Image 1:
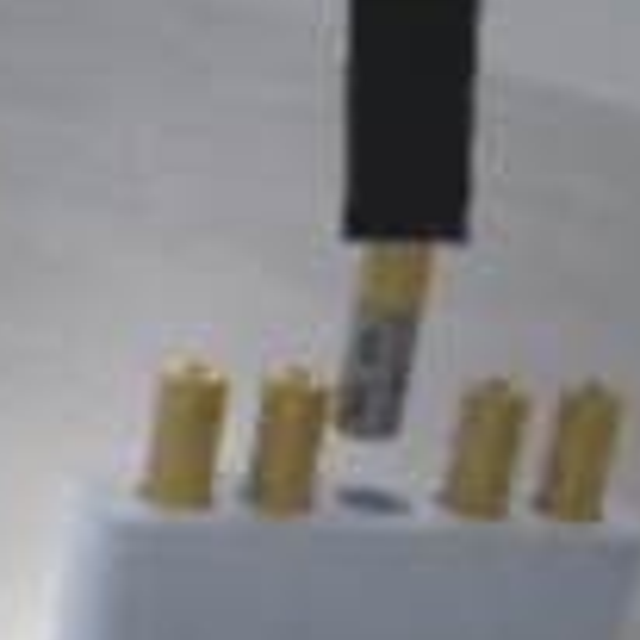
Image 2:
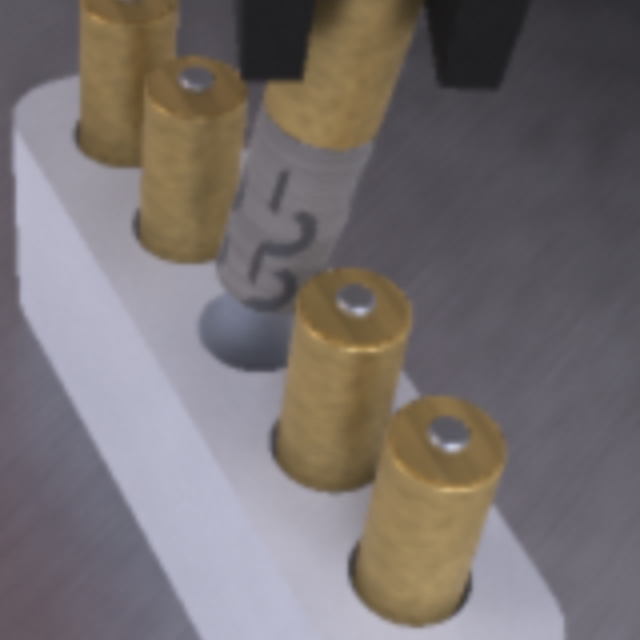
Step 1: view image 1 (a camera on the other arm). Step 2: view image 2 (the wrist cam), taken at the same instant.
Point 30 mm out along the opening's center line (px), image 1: (413, 319)
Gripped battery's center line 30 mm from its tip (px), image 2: (344, 40)
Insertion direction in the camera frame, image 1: [-0.13, 0.91, 0.40]
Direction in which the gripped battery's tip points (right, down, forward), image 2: [-0.14, 0.50, 0.86]
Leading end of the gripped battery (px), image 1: (365, 427)
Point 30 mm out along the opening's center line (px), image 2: (280, 109)
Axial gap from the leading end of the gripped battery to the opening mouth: 11.8 mm
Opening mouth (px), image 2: (255, 329)
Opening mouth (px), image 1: (375, 501)
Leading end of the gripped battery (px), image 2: (267, 277)
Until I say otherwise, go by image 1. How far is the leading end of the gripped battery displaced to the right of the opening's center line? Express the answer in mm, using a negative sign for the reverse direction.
-3.9
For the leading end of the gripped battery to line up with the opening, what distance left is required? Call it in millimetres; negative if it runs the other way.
-3.9
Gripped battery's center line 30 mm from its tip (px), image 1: (399, 247)
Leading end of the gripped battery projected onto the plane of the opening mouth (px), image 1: (351, 497)
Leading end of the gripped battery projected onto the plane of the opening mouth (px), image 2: (258, 357)
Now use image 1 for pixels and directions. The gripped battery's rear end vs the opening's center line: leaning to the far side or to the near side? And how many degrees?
Near side, 8°
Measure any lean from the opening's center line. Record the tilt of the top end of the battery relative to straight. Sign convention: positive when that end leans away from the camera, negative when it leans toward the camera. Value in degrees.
-8°
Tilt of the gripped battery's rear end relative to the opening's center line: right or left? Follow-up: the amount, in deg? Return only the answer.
0°
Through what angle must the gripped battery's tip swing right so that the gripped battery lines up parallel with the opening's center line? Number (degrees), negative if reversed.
0
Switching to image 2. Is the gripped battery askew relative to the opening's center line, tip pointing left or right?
Left
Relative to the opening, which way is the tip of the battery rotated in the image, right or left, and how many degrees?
Left, 8 degrees
